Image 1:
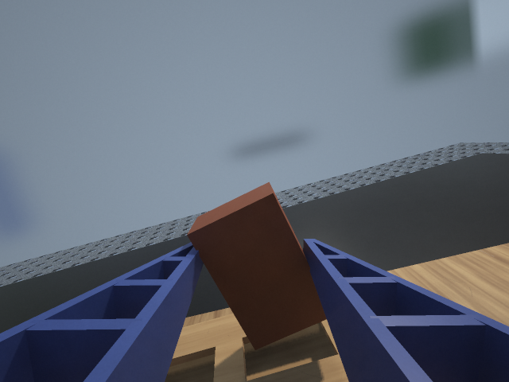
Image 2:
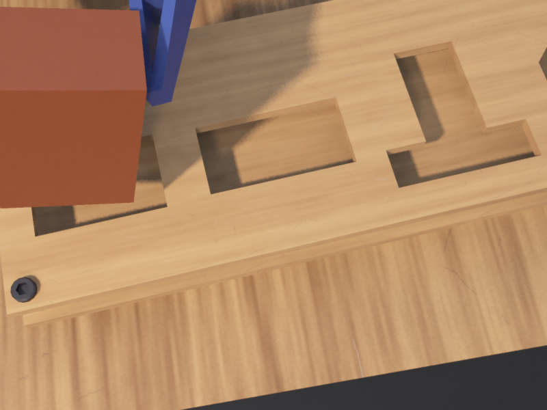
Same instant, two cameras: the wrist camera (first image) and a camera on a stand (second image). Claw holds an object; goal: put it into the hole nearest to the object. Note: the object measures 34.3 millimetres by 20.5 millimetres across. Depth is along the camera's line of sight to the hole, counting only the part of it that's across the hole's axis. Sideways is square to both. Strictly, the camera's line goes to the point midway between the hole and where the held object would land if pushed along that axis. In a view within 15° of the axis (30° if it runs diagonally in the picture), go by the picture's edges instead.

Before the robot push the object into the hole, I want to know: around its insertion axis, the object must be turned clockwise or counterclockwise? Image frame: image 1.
Counterclockwise
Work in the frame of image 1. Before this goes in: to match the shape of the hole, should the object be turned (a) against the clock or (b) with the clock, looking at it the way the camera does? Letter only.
a
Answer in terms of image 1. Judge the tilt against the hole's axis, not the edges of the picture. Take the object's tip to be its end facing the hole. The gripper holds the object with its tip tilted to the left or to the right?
The tip is tilted to the right.
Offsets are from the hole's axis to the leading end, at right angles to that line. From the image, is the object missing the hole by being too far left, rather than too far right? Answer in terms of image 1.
No
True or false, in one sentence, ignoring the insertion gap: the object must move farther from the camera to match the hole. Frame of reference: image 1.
False, it must not move farther from the camera.
